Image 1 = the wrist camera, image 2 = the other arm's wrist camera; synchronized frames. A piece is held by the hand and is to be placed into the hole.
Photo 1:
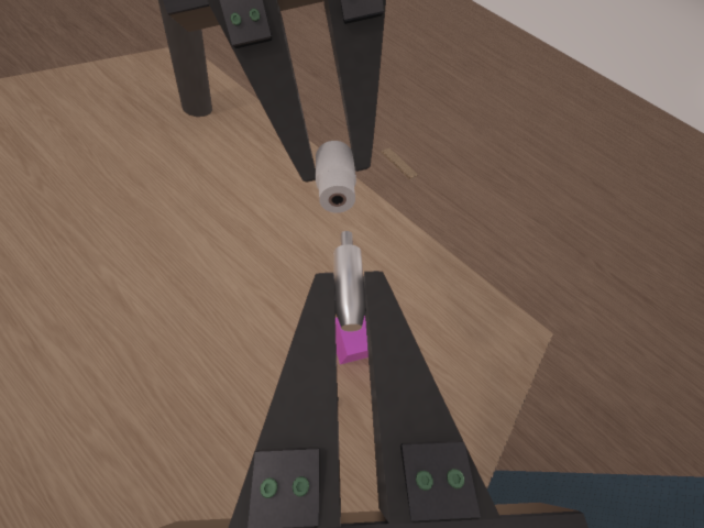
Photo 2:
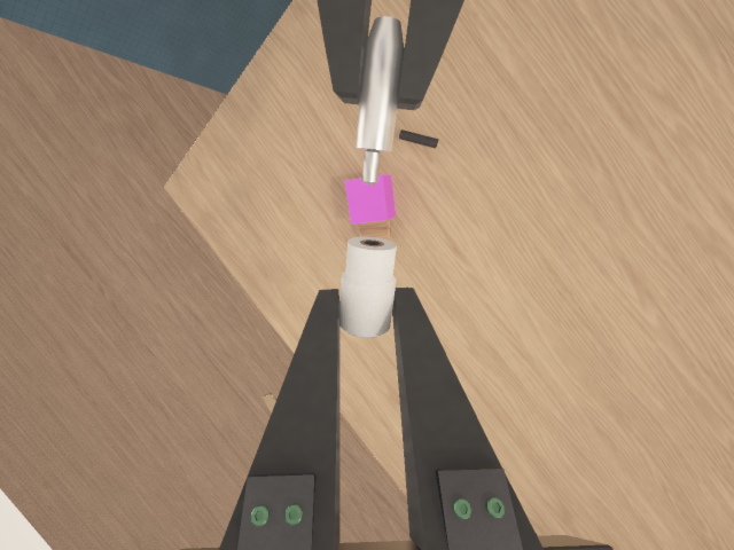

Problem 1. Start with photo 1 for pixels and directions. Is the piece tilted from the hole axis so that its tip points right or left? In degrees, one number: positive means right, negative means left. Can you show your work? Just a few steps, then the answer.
Tip at (346, 233)
30 mm back along its center line: (349, 290)
If it were straight, that would be at (351, 289)
The difference has a component of 2.0 px left
At about 2.45 px/mm, that's 2.0 / 2.45 = 0.8 mm
Its back end leans asin(0.8 / 30) = 2° that way, so its tip points right
=> +2
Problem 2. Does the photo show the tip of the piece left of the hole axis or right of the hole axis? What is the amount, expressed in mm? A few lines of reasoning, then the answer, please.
Tip at (346, 233), hole at (337, 199)
Gap along the axis ≈ 20.3 mm
Pushed straight in, it lands at (343, 202)
Its miss has a component of 5.8 px right
Scale that way ≈ 2.02 px/mm
Offset = 5.8 / 2.02 = 2.9 mm
=> 2.9 mm right
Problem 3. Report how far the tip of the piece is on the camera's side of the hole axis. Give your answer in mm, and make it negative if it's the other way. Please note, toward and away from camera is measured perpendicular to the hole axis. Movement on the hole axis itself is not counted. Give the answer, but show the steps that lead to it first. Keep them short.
Photo 1: tip at (346, 233), hole at (337, 199)
Photo 2: tip at (369, 184), hole at (372, 243)
Let g be the gap along the axis, d the offset away from photo 1's camera, and s the offset to the right in photo 1
s ≈ 2.9 mm
In photo 1 it looks 15.3 mm out along the axis: 0.68 g + 0.73 d - 0.01 s = 15.3
In photo 2 it looks 20.1 mm out along the axis: 0.96 g + 0.26 d = 20.1
Solving: g = 20.4 mm, d = 2.0 mm
=> -2.0
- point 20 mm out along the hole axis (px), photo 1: (339, 230)
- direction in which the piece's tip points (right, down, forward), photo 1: [-0.04, -0.85, 0.53]
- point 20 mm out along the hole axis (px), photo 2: (377, 186)
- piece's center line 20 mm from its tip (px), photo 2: (376, 119)
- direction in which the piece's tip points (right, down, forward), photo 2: [-0.11, 0.93, 0.35]
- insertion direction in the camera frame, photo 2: [-0.08, 0.92, 0.38]
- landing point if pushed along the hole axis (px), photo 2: (364, 240)
